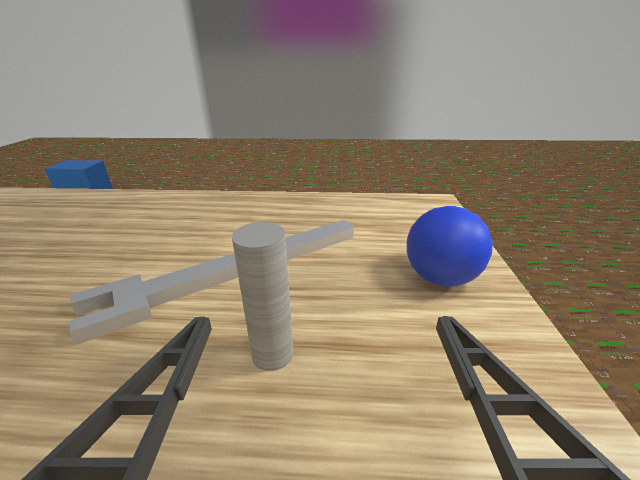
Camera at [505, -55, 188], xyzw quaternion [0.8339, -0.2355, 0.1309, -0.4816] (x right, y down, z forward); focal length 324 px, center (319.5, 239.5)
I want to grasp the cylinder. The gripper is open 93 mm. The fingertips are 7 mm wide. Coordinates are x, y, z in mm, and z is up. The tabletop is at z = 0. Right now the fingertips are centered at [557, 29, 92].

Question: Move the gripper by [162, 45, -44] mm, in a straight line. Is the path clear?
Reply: Yes.
